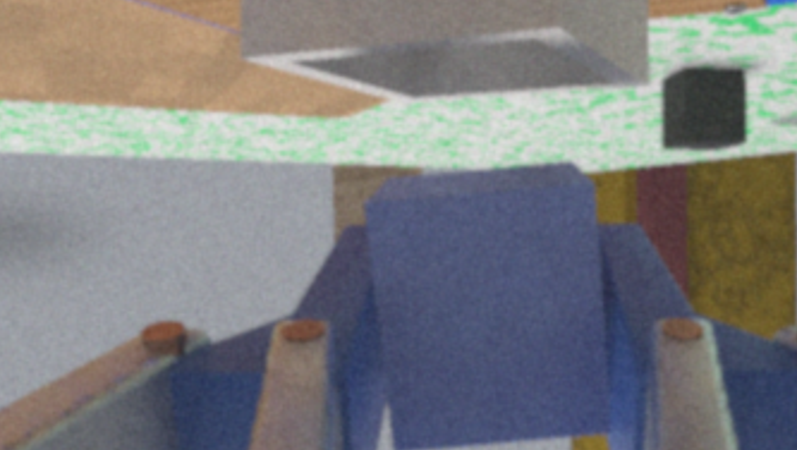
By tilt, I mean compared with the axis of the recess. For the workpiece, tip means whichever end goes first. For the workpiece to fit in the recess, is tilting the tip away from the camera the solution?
Yes
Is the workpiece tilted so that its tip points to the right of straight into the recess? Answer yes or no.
no
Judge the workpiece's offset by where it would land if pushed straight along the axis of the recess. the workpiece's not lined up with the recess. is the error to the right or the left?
to the right
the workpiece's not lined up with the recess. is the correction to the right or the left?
to the left
